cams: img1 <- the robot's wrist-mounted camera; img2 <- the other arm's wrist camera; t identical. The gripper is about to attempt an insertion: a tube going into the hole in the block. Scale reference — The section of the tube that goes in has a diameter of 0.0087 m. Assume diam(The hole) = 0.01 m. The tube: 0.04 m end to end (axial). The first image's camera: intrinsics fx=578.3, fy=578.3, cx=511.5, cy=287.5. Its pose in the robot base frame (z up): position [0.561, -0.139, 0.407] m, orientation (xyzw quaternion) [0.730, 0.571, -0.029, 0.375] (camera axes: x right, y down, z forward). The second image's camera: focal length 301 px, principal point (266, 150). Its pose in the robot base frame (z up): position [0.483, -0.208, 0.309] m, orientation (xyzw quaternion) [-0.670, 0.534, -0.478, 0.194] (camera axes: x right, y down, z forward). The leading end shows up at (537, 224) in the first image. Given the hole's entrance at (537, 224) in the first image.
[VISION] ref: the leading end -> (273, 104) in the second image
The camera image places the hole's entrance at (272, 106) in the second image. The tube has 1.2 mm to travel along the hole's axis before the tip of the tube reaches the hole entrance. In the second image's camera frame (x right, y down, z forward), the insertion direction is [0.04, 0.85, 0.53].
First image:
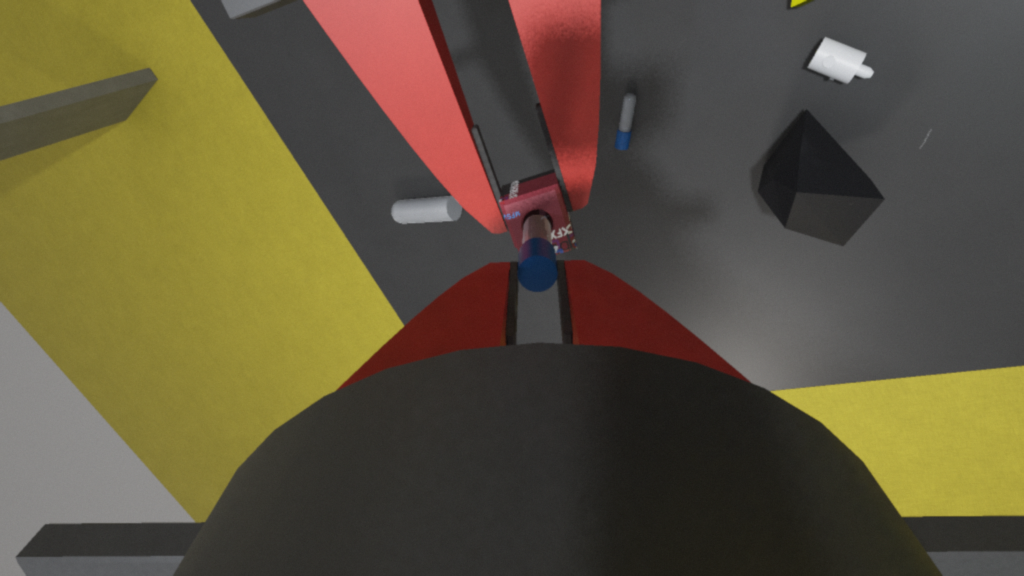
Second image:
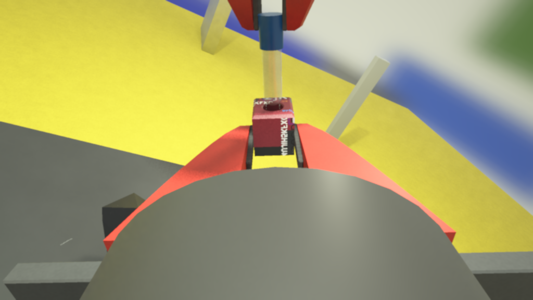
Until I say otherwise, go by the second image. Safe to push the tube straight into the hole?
No. Shift the tube 1 mm further from the camera. Then slide it straight in.
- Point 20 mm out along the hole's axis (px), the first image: (538, 246)
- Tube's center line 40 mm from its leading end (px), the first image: (537, 273)
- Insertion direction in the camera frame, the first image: [0.03, -0.42, 0.91]
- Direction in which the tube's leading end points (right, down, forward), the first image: [0.04, -0.42, 0.91]
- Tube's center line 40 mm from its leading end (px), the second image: (270, 14)
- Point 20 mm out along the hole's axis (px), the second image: (271, 65)
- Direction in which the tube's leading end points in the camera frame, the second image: [0.04, 0.85, 0.53]
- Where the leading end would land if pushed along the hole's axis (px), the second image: (273, 106)
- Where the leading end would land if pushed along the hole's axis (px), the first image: (536, 223)
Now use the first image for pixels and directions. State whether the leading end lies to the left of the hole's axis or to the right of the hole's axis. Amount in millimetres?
0 mm
